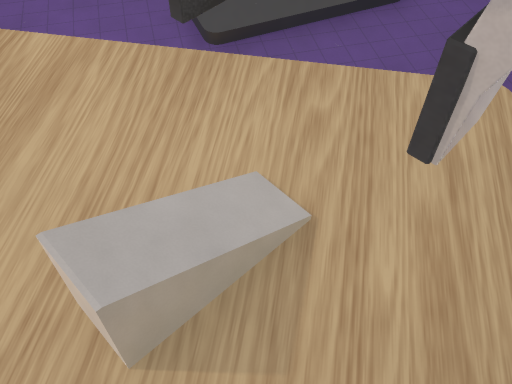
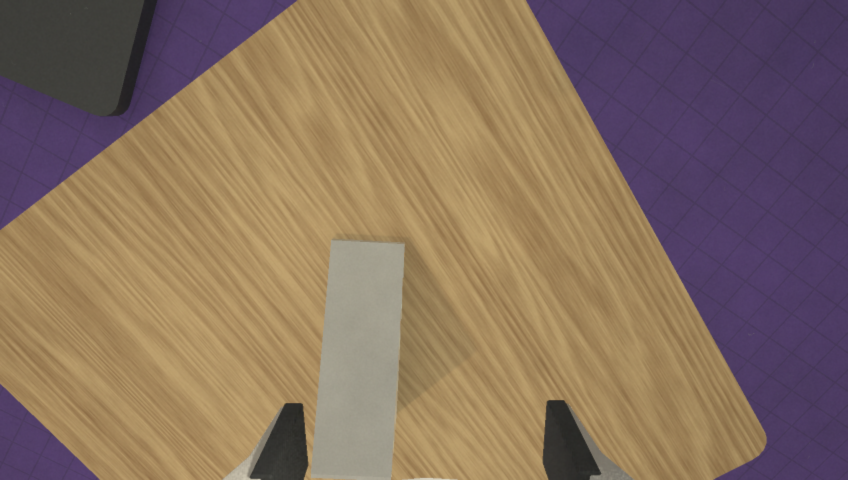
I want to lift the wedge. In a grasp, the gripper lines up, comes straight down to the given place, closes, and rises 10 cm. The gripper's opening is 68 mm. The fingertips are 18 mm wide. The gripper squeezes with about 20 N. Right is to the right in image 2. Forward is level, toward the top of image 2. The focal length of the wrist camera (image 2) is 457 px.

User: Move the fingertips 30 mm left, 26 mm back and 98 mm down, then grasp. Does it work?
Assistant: Yes.

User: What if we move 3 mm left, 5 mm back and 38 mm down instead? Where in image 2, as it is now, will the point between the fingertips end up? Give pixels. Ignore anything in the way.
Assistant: (415, 376)

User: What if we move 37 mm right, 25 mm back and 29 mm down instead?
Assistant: (528, 438)
